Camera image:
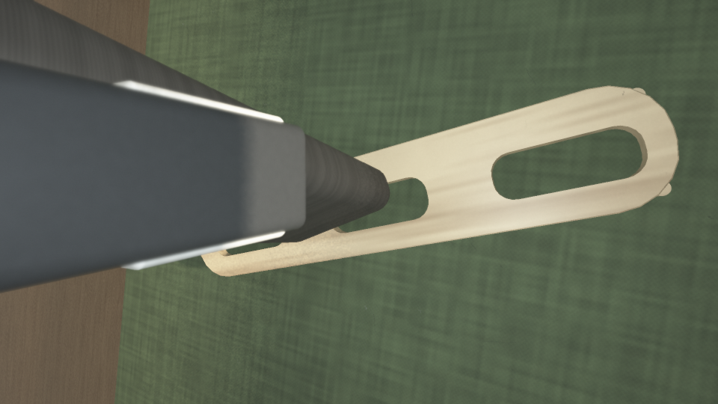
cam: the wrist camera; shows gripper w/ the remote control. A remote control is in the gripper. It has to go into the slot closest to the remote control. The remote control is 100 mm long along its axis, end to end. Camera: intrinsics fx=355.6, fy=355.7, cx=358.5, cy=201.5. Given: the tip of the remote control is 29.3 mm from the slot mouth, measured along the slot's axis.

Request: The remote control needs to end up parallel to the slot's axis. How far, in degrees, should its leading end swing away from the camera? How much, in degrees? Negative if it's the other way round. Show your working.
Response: If it were straight, the remote control would be seen about 29° from end-on
It's seen about 29° from end-on
Its rear end leans 29 - 29 = 0°
Answer: 0

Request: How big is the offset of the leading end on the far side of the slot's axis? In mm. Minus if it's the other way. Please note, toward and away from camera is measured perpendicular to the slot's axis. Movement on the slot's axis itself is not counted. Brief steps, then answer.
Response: Leading end at x=333, y=206, slot at x=374, y=206
Gap along the axis ≈ 29.3 mm
Pushed straight in, it lands at x=366, y=206
Its miss has a component of 8.1 px away from the camera
Scale that way ≈ 2.14 px/mm
Offset = 8.1 / 2.14 = 3.8 mm
Answer: 3.8

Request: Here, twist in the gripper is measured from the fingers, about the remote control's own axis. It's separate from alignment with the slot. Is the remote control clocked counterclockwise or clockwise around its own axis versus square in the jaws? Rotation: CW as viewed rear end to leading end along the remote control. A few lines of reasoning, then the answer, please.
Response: Across its leading end, its midline runs from x=328, y=190 to x=338, y=223
Square in the fingers, that would run from x=334, y=189 to x=332, y=224
So it's rolled about 23° counterclockwise
Answer: counterclockwise

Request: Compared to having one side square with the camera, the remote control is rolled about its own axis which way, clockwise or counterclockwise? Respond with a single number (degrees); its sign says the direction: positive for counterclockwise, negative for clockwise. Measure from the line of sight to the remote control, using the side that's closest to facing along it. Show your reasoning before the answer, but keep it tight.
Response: Across its leading end, its midline runs from x=328, y=190 to x=338, y=223
Square to the camera, that would run from x=336, y=189 to x=330, y=224
So it's rolled about 29° counterclockwise
Answer: 29

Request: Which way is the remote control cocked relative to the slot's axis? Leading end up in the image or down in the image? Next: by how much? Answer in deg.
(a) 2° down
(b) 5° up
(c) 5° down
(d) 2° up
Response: c

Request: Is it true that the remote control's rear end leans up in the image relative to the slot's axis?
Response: yes

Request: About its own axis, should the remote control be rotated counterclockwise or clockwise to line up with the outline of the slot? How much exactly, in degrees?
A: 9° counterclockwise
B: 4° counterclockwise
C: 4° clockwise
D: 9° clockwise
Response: D

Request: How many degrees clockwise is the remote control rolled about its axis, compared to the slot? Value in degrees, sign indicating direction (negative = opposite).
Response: -9
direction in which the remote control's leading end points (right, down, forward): [0.41, 0.09, 0.91]
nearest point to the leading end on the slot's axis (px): x=342, y=206
